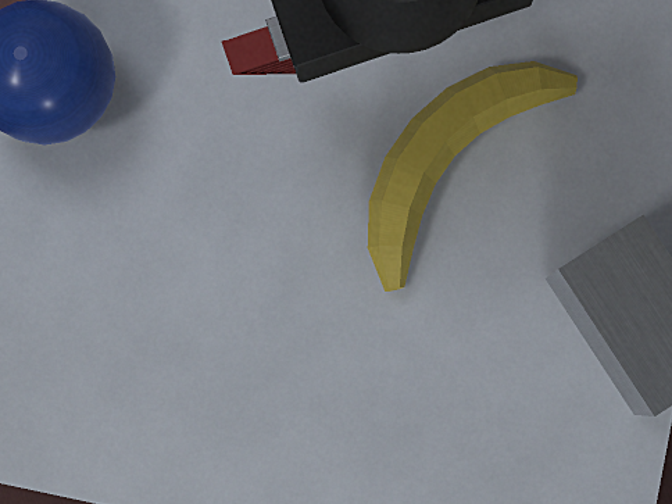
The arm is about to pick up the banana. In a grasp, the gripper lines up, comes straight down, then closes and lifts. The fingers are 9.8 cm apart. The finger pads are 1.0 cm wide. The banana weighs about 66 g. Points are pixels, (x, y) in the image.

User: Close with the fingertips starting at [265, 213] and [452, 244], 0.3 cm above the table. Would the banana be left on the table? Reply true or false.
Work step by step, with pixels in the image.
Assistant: Way in: clear.
The fingers overlap it by 2.0 cm from their tips.
Width at the pads: 2.6 cm
Once gripped, the pads press on it about 10° from head-on.
Weight: about 66 g
Center of mass: [446, 148], 5.2 cm horizontally from the middle of where it's gripped
The pads can hold that.
Answer: false
